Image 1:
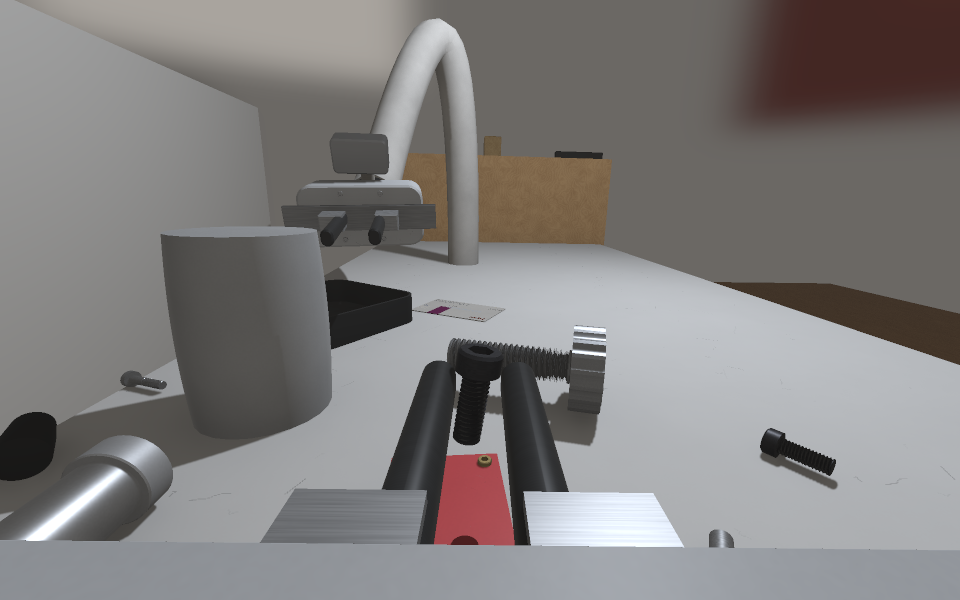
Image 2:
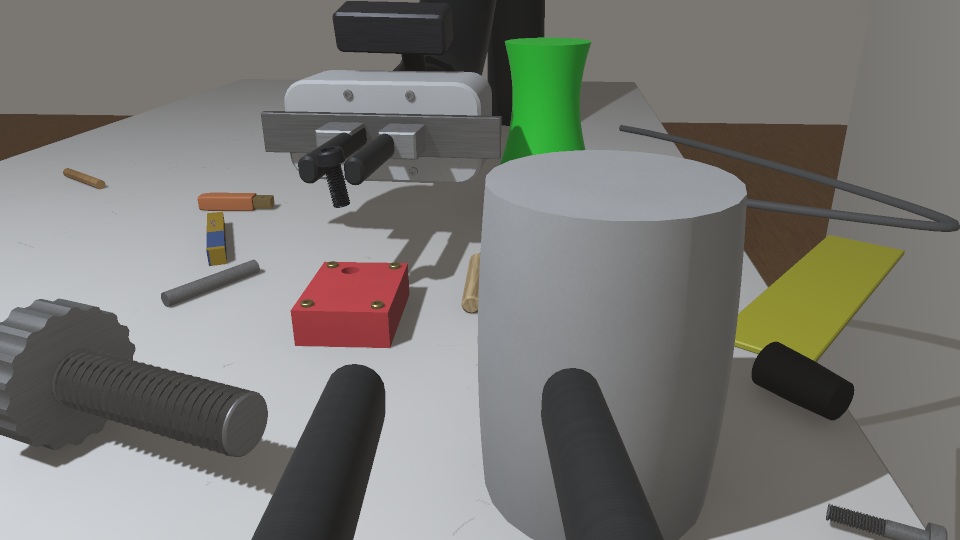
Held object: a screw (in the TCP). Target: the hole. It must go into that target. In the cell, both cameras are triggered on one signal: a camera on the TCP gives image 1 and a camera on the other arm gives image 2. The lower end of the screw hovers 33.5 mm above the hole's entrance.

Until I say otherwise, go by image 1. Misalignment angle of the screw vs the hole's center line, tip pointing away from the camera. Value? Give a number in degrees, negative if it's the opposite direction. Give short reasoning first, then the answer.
If it were straight, the screw would be seen about 57° from end-on
It's seen about 60° from end-on
Its back end leans 60 - 57 = 3° further from the camera, so its tip points nearer to the camera
So: -3
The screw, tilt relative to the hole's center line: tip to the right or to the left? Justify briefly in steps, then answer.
Tip at [466, 438]
20 mm back along its center line: [477, 371]
If it were straight, that would be at [467, 371]
The difference has a component of 10.7 px to the right
At about 3.76 px/mm, that's 10.7 / 3.76 = 2.8 mm
Its back end leans asin(2.8 / 20) = 8° that way, so its tip points to the left
So: Left
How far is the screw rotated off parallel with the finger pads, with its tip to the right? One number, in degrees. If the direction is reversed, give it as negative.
-8
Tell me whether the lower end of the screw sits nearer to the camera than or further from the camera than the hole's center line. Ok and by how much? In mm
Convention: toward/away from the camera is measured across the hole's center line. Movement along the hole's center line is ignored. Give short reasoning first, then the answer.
Image 1: tip at [466, 438], hole at [464, 547]
Image 2: tip at [341, 205], hole at [350, 270]
Let g be the gap along the axis, d the offset away from image 1's camera, and s the offset to the right in image 1
s ≈ 0.2 mm
In image 1 it looks 25.9 mm out along the axis: 0.7 g + 0.72 d = 25.9
In image 2 it looks 29.7 mm out along the axis: 0.92 g - 0.36 d + 0.12 s = 29.7
Solving: g = 33.6 mm, d = 3.3 mm
So: Further, 3.3 mm
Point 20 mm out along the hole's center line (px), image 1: [465, 488]
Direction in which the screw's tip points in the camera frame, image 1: [-0.16, 0.97, 0.20]
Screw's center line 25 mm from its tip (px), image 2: [328, 151]
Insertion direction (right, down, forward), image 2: [0.01, 0.92, 0.39]
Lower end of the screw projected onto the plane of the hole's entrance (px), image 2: [347, 273]
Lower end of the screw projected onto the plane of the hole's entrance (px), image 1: [465, 537]
